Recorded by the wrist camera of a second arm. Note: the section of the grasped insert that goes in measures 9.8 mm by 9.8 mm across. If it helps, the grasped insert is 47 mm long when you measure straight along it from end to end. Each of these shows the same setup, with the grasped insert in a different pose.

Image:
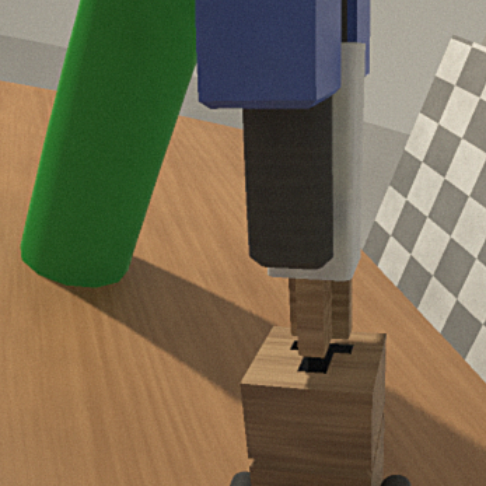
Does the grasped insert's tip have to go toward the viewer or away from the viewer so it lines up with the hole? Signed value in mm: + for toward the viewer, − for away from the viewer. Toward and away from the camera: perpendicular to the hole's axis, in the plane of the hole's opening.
0.0

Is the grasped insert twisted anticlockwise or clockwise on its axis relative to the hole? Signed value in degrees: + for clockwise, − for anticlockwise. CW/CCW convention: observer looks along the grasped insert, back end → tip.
0

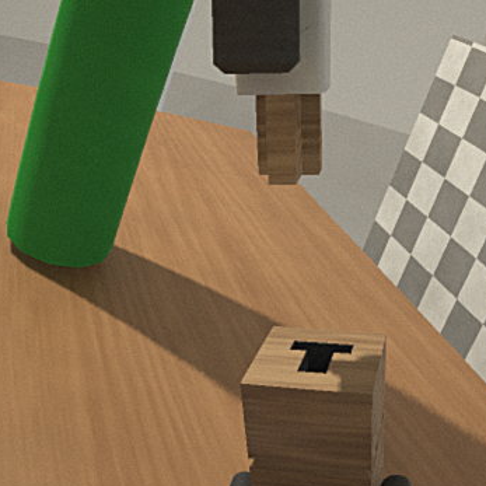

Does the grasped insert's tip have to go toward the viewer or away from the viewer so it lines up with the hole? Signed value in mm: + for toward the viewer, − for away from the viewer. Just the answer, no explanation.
4.1

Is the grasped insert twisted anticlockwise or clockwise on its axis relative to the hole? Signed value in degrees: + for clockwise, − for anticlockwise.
-5
